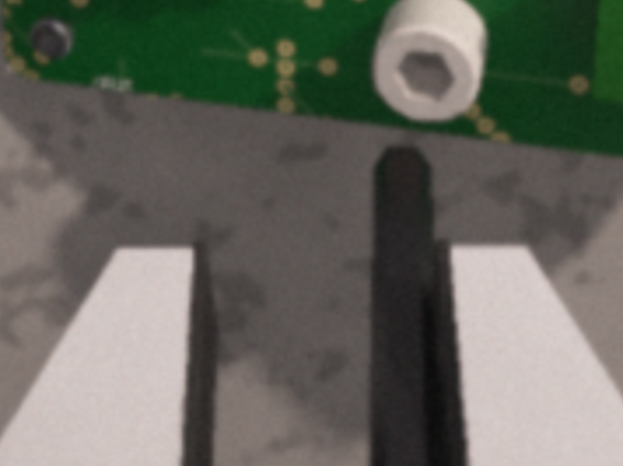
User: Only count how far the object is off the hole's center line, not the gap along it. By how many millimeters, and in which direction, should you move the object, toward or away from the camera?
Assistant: 0.9 mm toward the camera
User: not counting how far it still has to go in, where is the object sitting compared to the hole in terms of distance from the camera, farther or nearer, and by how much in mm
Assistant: farther, 0.9 mm
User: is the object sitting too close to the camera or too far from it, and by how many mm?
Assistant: too far from the camera, 0.9 mm
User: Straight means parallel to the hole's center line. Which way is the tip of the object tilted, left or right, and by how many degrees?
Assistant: Left, 10 degrees
